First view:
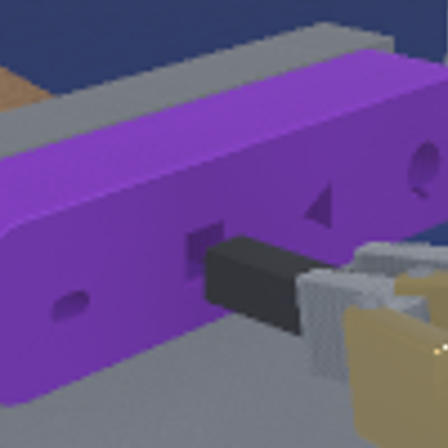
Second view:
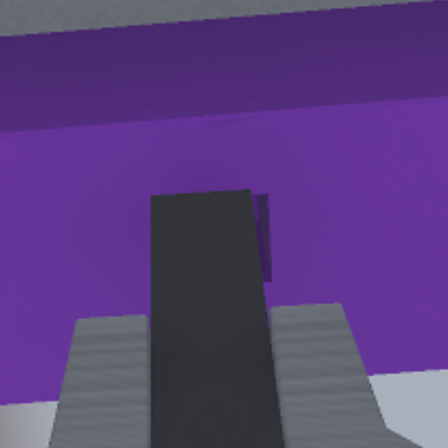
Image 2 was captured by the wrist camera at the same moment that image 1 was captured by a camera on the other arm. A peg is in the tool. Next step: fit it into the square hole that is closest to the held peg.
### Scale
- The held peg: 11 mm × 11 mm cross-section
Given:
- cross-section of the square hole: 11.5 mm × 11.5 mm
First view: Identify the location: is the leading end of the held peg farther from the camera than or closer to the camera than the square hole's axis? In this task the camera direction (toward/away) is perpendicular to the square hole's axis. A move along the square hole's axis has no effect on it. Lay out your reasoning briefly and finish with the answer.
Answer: The first view: tip at (222, 267), square hole at (205, 254)
The second view: tip at (203, 236), square hole at (219, 242)
Let g be the gap along the axis, d the offset away from the first view's camera, and s the offset downward in the first view
s ≈ 1.3 mm
In the first view it looks 4.1 mm out along the axis: 0.78 g + 0.63 d = 4.1
In the second view it looks -0.9 mm out along the axis: 0.5 g - 0.49 d - 0.72 s = -0.9
Solving: g = 2.9 mm, d = 2.9 mm
Answer: Farther

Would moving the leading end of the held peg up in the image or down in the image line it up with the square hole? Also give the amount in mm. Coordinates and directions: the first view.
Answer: Up, 1.3 mm

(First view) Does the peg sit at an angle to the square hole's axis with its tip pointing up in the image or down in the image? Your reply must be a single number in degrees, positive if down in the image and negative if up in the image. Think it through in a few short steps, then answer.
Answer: Tip at (222, 267)
10 mm back along its center line: (261, 281)
If it were straight, that would be at (260, 280)
The difference has a component of 0.2 px down in the image
At about 5.15 px/mm, that's 0.2 / 5.15 = 0.0 mm
Its rear end leans asin(0.0 / 10) = 0° that way
Answer: 0

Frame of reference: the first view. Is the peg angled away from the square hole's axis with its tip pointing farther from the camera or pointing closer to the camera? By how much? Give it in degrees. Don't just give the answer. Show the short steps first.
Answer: If it were straight, the peg would be seen about 52° from end-on
It's seen about 54° from end-on
Its rear end leans 54 - 52 = 2° farther from the camera, so its tip points closer to the camera
Answer: Closer, 2 degrees

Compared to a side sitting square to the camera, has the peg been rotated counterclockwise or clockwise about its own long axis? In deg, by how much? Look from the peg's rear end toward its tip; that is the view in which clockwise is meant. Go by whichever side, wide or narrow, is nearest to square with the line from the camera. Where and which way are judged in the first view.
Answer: Unclear from this view: probably between 16 degrees counterclockwise and 46 degrees counterclockwise. I'd look again from closer, or from another side.

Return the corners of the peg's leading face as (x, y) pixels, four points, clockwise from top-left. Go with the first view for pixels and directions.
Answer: (205, 249), (240, 234), (239, 284), (203, 300)

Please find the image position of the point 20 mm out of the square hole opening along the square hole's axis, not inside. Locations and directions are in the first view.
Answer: (282, 281)

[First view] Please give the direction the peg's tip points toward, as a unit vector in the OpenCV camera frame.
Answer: [-0.73, -0.22, 0.64]

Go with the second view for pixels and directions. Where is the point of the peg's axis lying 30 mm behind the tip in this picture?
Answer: (213, 386)

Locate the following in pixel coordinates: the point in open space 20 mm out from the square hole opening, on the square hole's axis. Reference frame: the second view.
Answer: (236, 338)

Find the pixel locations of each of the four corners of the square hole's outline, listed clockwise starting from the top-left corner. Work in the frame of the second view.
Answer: (165, 201), (268, 193), (272, 282), (172, 290)

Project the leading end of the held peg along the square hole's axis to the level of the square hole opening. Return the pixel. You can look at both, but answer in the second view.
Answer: (201, 224)

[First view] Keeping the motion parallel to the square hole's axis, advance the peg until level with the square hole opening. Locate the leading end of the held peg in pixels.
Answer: (211, 263)

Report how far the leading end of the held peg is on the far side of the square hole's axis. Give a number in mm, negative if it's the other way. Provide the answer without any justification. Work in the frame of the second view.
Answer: -2.7
